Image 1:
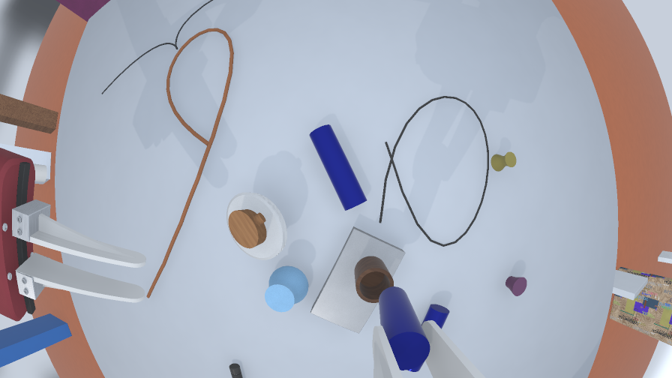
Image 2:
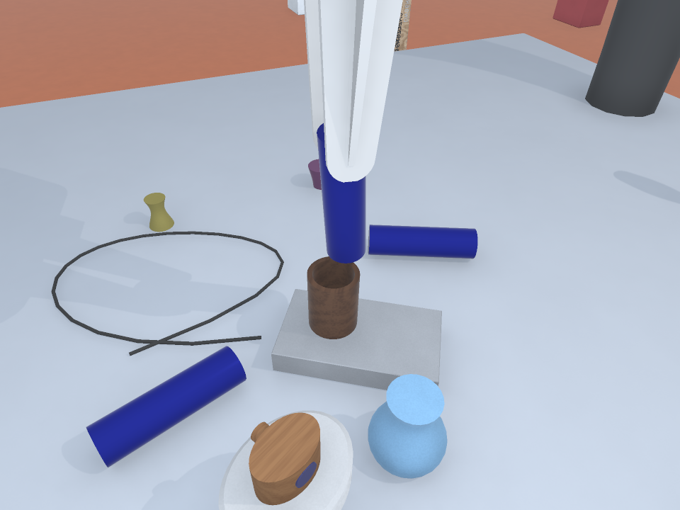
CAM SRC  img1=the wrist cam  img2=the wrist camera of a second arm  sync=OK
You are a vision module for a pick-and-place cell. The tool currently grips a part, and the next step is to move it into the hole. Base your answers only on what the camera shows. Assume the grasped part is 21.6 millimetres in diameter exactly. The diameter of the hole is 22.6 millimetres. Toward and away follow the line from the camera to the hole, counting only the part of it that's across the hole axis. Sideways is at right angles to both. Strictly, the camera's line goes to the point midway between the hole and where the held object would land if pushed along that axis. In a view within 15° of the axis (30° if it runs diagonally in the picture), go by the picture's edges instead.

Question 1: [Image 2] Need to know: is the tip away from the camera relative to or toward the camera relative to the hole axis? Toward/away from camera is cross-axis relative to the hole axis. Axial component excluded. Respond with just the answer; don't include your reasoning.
away
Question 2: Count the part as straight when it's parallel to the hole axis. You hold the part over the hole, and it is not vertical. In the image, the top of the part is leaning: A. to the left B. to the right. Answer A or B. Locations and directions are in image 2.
A
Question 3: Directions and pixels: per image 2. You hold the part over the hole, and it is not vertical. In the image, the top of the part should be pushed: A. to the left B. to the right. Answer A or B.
B
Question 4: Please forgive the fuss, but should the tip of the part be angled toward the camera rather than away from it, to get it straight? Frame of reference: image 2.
Yes
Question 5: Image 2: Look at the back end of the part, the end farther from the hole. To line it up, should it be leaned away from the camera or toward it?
Away
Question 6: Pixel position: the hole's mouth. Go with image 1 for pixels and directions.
(374, 285)
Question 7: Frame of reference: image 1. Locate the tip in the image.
(393, 300)
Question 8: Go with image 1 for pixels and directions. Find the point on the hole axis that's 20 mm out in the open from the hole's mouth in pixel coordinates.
(378, 296)
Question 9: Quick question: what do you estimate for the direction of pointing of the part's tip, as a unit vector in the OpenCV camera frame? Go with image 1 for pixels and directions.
[0.14, 0.12, 0.98]
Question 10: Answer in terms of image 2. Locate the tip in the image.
(346, 248)
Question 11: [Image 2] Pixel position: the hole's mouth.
(333, 273)
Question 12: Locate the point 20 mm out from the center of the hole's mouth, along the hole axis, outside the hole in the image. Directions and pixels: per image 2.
(333, 244)
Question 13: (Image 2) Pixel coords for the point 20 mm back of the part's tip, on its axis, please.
(345, 222)
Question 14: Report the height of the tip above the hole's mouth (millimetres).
4.0 mm
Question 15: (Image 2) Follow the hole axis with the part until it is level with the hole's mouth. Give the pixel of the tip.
(345, 254)
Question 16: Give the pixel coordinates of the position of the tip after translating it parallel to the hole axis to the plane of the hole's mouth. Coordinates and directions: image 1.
(392, 298)
